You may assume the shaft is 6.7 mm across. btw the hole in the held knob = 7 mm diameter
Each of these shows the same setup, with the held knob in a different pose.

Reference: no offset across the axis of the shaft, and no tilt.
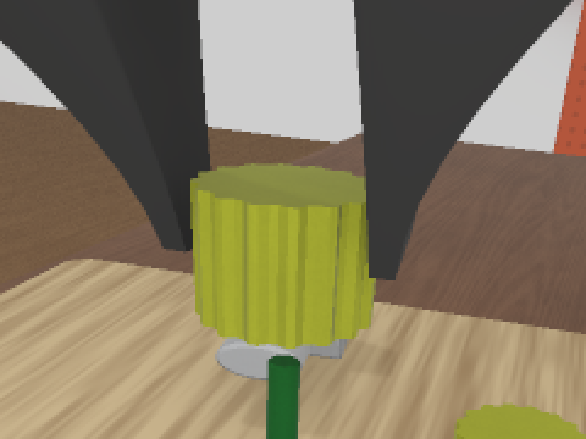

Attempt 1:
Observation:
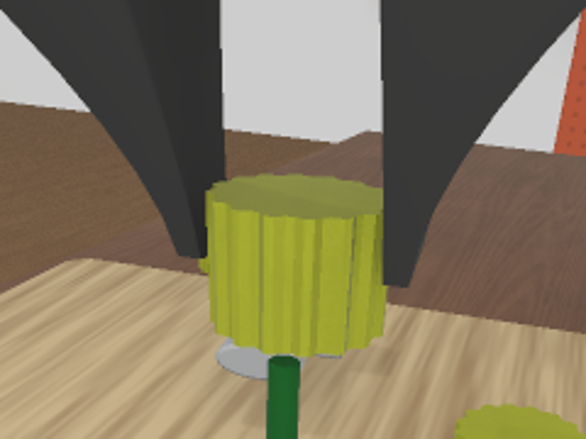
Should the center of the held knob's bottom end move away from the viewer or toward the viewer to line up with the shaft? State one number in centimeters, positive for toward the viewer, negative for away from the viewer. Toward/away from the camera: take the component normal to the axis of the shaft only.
0.05

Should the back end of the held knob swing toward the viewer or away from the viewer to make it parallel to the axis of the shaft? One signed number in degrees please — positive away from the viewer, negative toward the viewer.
0.0

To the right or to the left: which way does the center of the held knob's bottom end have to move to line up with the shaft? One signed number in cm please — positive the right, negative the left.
-0.25

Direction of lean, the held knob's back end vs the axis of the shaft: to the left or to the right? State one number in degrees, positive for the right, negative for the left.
0.0

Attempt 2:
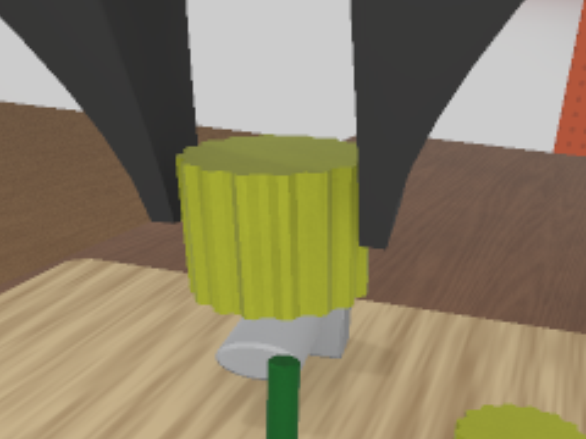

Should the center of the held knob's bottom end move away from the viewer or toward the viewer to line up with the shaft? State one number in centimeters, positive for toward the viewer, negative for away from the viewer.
0.14

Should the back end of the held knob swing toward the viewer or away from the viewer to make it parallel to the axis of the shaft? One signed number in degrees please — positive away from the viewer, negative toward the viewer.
1.1

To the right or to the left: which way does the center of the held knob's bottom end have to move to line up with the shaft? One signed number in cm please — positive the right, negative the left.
0.11

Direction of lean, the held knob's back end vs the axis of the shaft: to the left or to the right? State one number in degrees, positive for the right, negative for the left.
-3.2

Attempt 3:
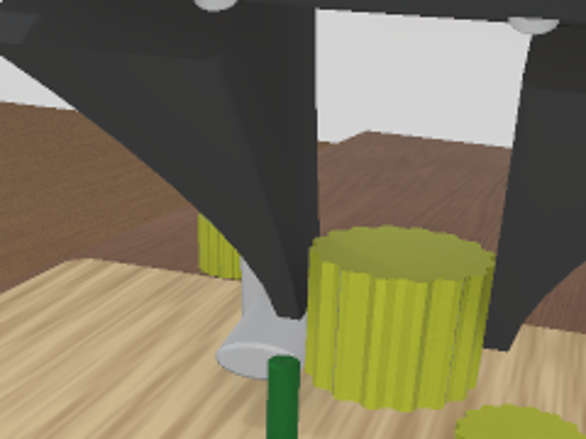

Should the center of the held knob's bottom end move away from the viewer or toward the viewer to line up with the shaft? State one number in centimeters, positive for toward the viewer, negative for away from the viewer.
-0.23

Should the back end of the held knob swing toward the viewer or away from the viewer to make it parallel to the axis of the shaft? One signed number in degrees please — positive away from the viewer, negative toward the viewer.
0.0

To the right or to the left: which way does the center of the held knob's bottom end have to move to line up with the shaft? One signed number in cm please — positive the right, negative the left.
-2.12

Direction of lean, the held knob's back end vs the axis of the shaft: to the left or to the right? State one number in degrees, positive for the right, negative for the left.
0.0

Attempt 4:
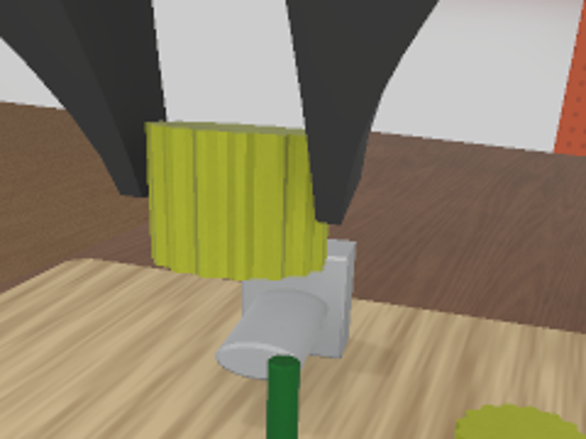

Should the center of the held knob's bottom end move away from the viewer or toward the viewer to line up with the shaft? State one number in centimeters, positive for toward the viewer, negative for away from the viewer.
0.88

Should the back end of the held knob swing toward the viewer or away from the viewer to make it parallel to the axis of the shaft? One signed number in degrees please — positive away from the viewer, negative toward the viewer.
-6.0

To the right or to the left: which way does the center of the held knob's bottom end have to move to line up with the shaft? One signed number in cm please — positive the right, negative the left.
0.87

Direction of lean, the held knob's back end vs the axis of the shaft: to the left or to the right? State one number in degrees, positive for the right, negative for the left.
0.7
